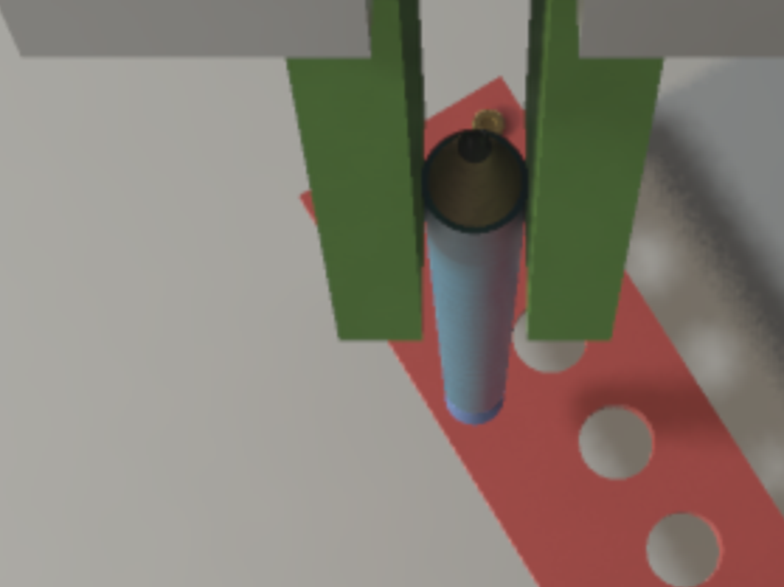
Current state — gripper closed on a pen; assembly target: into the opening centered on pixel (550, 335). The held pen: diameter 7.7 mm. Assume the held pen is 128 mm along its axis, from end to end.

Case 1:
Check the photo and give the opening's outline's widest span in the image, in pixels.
75
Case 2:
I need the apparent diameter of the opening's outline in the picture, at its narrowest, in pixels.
73
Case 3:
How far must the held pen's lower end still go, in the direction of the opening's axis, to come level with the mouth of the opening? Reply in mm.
Can't tell exactly from nearly end-on: roughly 0 to 22 mm. A side view would help.
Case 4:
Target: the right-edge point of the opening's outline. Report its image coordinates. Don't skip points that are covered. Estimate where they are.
x=587, y=335
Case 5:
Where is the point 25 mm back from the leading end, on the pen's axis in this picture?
x=474, y=368
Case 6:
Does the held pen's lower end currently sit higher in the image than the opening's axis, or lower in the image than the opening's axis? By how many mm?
10.9 mm lower
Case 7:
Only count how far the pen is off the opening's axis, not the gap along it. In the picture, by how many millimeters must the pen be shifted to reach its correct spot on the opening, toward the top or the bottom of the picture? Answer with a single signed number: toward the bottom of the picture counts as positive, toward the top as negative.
-10.9 mm
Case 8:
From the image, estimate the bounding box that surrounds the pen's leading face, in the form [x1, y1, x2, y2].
[453, 375, 496, 418]
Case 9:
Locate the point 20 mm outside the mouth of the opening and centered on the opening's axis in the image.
x=556, y=310
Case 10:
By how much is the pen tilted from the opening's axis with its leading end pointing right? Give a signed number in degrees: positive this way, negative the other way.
0.0
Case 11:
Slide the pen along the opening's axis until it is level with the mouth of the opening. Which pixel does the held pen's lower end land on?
x=474, y=412
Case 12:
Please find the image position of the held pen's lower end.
x=474, y=396
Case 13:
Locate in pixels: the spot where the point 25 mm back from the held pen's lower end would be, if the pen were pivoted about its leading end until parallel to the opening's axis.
x=474, y=368
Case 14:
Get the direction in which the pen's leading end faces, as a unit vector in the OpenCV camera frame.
[0.00, 0.16, 0.99]
